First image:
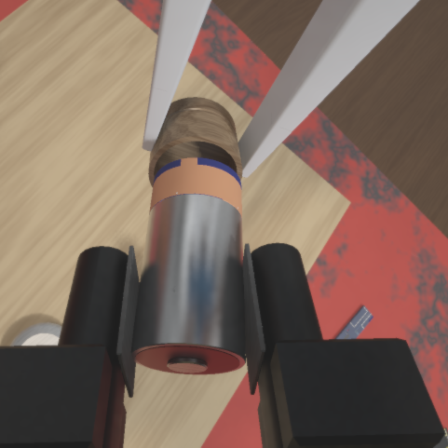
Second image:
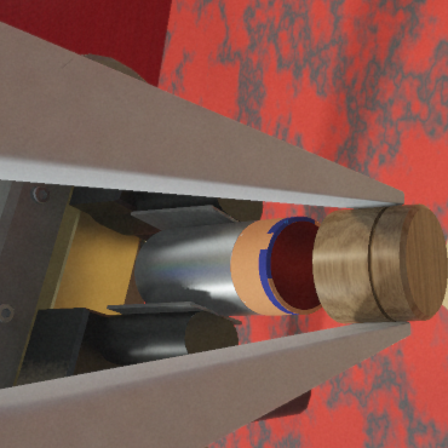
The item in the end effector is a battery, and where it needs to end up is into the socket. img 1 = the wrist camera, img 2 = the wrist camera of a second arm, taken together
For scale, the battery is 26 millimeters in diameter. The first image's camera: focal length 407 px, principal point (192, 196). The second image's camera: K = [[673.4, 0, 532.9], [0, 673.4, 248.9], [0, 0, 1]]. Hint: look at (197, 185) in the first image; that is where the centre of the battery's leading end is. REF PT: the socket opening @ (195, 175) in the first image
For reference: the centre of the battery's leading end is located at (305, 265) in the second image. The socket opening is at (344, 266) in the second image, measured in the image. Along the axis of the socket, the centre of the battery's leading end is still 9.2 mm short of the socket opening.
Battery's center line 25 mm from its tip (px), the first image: (193, 261)
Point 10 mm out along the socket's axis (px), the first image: (196, 196)
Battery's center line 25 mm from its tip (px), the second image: (237, 269)
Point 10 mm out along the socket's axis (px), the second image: (310, 268)
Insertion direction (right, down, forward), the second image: [0.97, -0.06, -0.23]
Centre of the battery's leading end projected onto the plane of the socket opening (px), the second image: (336, 263)
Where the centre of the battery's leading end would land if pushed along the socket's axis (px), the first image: (196, 166)
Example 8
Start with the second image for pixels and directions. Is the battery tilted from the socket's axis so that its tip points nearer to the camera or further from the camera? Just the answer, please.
Nearer
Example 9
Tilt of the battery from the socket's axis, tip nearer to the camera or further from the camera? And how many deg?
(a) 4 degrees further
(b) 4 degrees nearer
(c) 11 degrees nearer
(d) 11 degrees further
c
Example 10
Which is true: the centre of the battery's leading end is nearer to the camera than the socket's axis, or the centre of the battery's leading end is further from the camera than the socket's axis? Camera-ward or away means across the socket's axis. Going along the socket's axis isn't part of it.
Nearer
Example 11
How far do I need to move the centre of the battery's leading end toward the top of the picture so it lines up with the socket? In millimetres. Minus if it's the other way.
-1.0
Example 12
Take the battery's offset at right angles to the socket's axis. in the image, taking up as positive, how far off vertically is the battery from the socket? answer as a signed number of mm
+1.0 mm
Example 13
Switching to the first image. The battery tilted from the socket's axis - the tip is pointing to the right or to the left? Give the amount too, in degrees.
4 degrees right
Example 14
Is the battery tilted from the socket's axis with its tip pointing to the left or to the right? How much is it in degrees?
4 degrees right
